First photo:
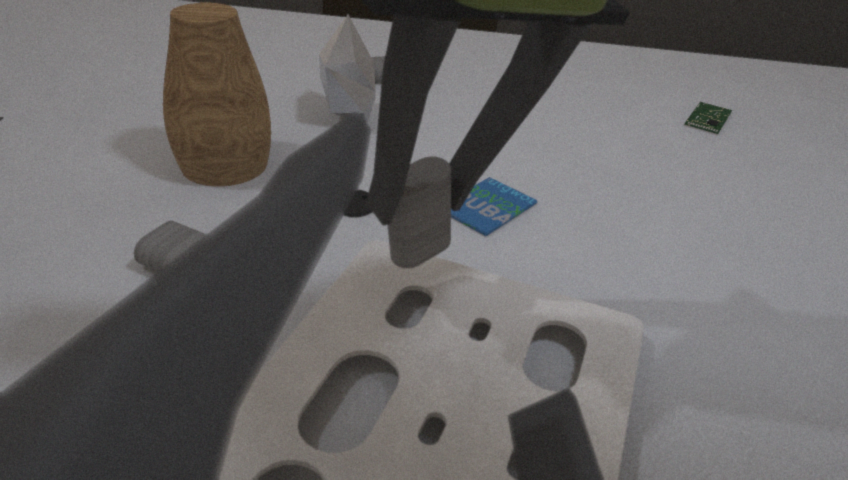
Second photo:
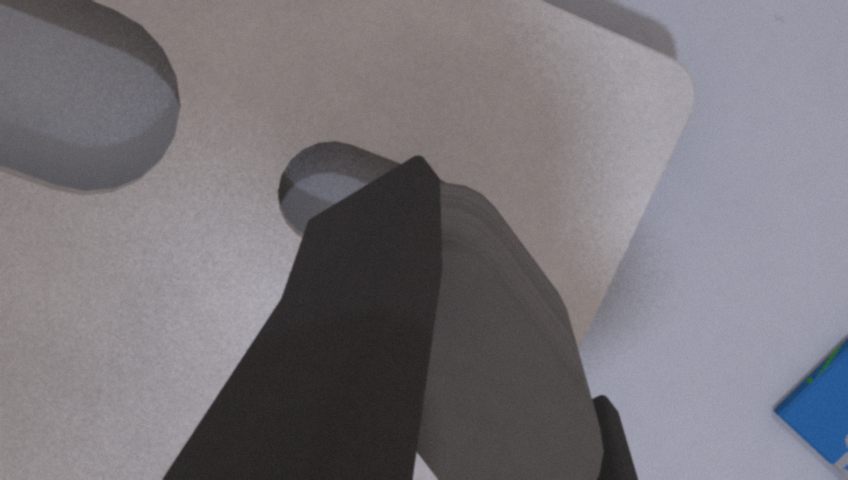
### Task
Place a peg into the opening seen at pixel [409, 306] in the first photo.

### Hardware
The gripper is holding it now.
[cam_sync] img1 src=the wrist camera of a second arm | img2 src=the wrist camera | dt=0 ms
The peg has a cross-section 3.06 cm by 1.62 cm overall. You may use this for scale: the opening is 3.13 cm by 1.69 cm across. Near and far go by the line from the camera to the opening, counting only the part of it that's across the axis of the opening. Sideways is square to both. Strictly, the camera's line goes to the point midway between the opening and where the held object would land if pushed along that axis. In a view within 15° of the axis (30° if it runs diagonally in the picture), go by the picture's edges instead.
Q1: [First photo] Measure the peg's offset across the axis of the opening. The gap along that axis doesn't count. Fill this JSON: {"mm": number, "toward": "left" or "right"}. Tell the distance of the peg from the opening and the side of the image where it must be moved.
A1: {"mm": 3.4, "toward": "left"}
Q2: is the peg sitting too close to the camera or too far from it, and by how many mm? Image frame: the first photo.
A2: too far from the camera, 12.4 mm
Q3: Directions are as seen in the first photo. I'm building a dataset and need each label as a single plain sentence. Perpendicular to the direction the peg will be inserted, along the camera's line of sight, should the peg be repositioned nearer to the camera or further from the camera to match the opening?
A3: It should be repositioned nearer to the camera.
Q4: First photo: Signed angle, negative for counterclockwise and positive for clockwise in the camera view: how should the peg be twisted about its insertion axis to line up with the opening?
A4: -31°
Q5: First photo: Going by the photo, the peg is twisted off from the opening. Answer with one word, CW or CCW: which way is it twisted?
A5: CW
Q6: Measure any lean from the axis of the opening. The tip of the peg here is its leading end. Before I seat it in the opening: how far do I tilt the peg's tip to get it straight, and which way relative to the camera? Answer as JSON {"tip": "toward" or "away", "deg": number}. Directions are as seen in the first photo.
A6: {"tip": "toward", "deg": 11}
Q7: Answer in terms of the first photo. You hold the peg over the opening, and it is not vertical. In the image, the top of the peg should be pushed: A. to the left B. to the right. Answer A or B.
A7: B
